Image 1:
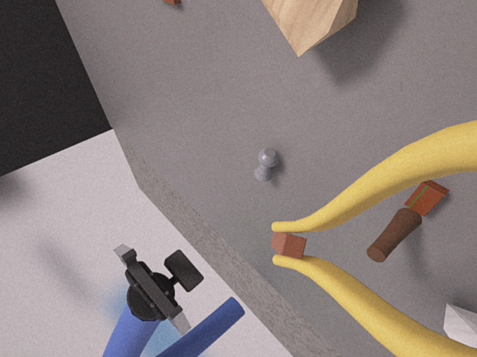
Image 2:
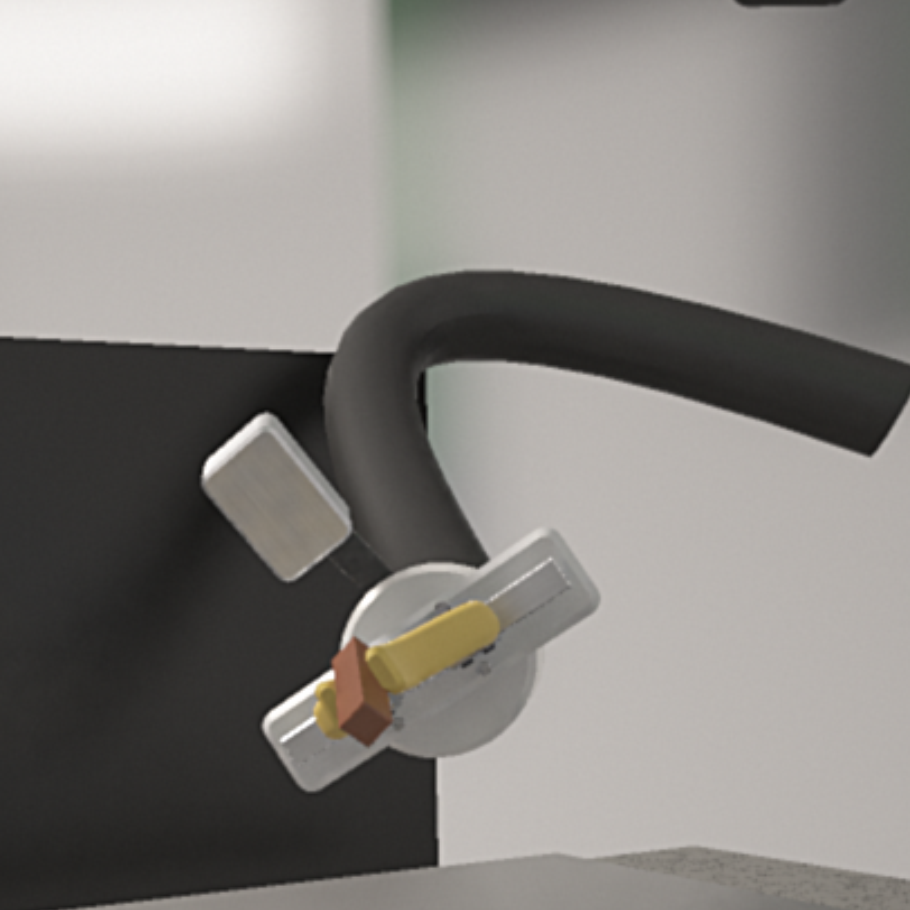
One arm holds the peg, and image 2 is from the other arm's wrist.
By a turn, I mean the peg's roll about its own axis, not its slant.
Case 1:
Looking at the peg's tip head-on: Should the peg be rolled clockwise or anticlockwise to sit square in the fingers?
clockwise
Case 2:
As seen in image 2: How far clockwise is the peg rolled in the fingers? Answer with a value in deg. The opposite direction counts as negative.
-15
